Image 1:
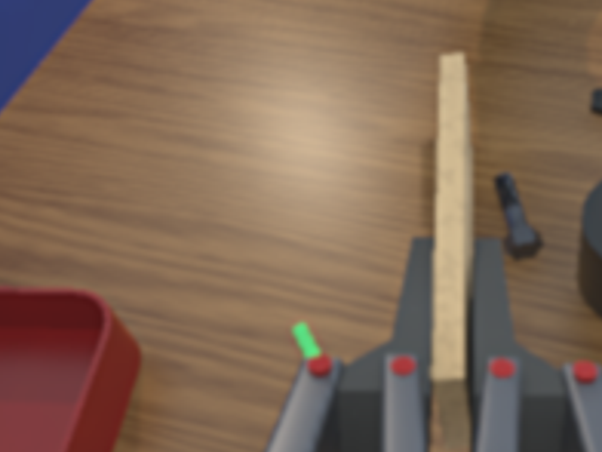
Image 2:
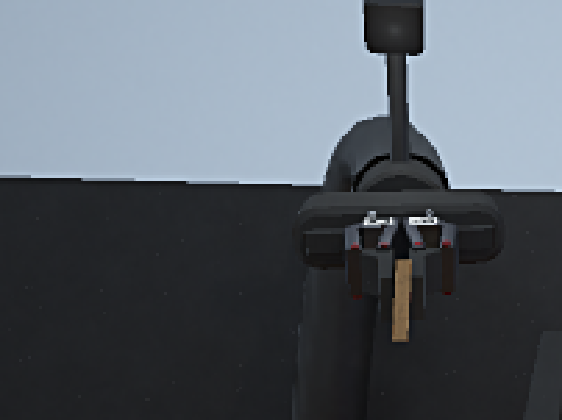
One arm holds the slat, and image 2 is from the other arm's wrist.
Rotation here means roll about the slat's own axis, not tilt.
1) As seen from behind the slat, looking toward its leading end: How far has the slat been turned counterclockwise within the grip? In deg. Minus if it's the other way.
5
